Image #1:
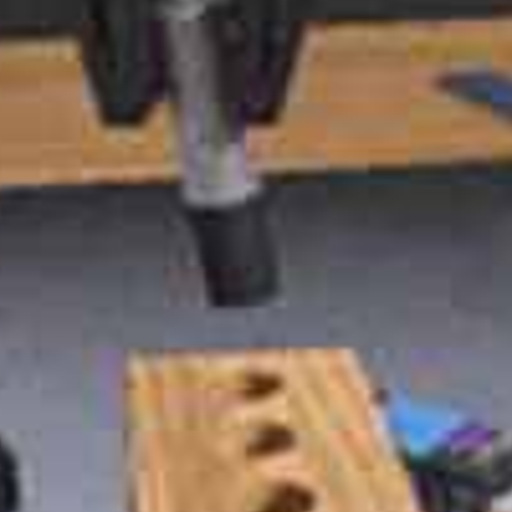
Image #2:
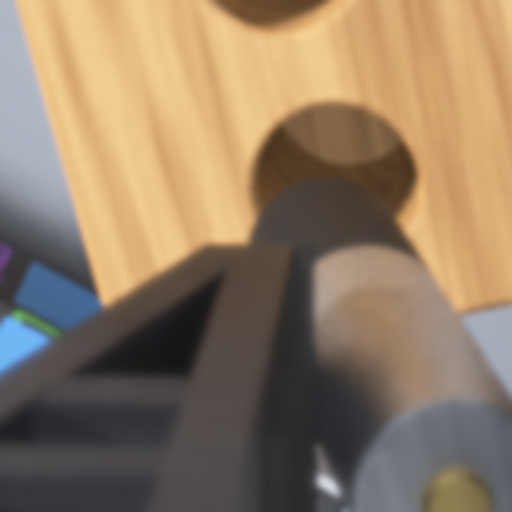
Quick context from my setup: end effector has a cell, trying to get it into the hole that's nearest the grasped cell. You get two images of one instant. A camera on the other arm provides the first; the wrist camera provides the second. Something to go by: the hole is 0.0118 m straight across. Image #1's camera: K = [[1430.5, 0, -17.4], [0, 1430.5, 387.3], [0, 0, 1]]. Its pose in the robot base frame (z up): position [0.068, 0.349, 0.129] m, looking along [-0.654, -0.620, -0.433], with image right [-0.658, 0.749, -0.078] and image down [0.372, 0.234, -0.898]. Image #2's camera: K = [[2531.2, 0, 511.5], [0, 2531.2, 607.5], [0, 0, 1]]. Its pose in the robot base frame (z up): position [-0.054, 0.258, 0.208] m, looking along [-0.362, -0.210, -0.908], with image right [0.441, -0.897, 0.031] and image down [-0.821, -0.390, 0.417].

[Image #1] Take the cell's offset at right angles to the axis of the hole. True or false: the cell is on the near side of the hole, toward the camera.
False
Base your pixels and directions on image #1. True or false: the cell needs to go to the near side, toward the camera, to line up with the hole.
True
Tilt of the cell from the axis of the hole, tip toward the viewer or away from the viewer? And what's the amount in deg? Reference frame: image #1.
1° toward
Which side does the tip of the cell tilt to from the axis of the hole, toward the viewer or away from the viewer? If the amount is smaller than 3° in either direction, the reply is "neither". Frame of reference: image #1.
neither
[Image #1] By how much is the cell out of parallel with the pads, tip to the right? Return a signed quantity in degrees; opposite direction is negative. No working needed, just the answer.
11
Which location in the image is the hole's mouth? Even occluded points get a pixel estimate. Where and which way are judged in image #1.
(241, 383)
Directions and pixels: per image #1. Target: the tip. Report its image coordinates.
(244, 298)
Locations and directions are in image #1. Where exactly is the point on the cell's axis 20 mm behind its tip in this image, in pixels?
(218, 169)
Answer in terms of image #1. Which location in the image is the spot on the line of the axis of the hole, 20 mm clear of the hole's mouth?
(241, 260)
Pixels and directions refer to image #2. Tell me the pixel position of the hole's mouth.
(336, 187)
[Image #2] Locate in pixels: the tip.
(324, 253)
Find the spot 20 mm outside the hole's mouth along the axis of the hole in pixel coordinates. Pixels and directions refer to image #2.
(326, 271)
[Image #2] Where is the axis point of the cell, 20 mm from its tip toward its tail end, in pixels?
(375, 349)
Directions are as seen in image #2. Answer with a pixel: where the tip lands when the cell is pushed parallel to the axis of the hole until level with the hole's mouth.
(331, 197)
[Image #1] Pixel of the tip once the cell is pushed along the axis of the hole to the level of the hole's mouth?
(244, 381)
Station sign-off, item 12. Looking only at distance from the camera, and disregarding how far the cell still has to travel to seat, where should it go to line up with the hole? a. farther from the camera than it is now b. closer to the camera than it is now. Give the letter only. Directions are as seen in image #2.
b
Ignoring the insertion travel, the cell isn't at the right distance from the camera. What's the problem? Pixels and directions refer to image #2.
It's too far from the camera.
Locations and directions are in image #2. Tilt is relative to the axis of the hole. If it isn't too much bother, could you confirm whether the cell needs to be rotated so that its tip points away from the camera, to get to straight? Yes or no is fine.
No
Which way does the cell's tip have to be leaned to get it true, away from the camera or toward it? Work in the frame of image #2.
Toward
